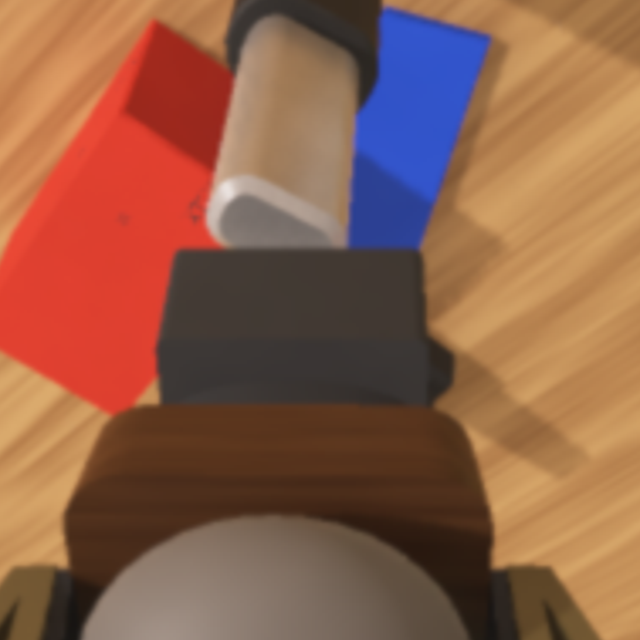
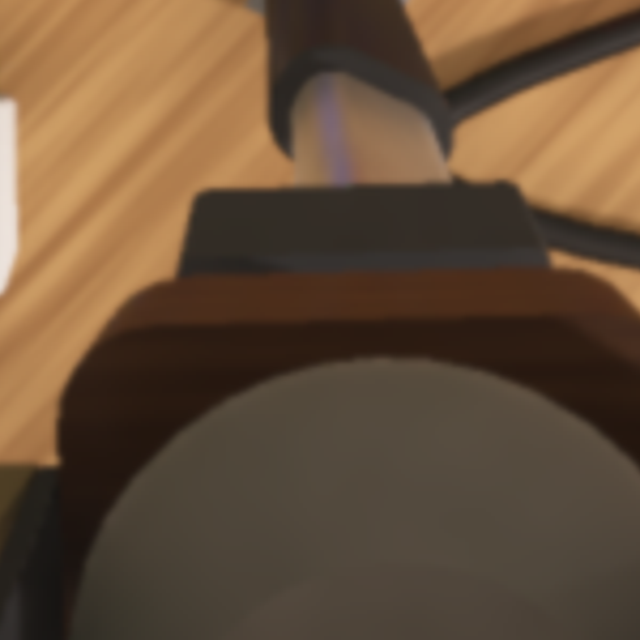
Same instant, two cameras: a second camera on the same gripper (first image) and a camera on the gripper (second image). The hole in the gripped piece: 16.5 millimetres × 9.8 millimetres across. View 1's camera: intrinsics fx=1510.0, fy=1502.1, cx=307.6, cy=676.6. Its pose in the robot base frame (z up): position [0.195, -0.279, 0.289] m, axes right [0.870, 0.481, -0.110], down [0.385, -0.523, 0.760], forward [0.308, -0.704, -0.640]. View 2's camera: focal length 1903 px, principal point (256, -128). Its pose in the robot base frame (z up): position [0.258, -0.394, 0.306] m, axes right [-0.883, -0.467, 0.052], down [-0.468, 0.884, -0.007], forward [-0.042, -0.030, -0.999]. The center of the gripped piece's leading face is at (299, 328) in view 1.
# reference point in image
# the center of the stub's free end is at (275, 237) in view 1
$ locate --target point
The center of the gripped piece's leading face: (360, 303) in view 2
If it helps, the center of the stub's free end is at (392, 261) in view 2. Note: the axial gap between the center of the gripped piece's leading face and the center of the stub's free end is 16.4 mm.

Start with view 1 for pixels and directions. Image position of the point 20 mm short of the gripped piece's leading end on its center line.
(292, 436)
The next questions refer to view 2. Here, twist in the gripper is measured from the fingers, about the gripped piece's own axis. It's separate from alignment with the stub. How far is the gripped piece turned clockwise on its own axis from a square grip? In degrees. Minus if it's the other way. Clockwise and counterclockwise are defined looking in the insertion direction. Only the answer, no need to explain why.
-1
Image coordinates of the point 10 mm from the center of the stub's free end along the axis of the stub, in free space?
(400, 299)
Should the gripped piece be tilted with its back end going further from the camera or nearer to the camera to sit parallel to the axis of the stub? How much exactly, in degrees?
0°
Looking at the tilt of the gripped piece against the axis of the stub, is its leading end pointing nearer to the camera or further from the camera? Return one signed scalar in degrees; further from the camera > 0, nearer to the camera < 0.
0
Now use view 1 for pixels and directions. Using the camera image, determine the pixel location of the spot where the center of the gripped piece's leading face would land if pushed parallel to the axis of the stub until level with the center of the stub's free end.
(307, 253)
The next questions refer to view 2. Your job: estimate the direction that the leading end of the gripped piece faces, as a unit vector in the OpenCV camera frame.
[0.03, -0.10, 0.99]
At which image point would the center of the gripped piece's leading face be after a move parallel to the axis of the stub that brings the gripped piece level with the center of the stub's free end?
(350, 241)
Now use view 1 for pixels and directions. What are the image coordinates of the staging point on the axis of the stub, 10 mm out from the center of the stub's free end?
(269, 281)
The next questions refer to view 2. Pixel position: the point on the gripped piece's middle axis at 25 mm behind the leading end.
(370, 428)
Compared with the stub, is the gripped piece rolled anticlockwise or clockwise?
Anticlockwise
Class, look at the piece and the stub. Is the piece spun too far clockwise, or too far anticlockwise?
anticlockwise
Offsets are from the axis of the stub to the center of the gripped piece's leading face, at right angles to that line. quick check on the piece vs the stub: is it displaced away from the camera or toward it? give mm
toward the camera, 2.5 mm
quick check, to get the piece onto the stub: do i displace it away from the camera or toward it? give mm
away from the camera, 2.5 mm
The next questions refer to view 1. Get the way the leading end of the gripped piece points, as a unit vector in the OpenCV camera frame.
[0.03, -0.69, 0.72]
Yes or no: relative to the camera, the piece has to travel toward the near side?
Yes
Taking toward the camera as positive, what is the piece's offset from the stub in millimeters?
-1.4 mm
